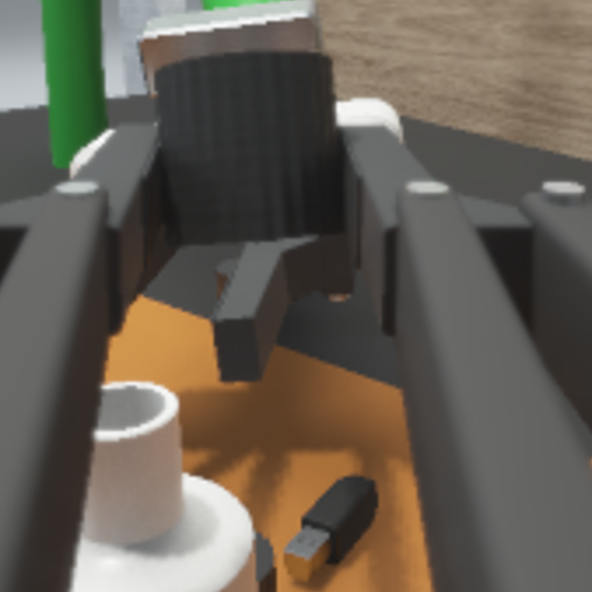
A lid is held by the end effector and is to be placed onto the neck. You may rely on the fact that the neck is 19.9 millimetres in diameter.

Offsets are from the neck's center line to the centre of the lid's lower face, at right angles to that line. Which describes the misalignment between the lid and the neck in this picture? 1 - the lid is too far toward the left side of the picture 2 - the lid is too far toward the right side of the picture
2
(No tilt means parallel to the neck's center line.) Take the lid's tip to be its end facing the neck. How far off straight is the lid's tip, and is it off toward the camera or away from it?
16°, toward the camera
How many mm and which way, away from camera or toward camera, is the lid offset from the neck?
16.1 mm toward the camera.
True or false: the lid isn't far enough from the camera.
True
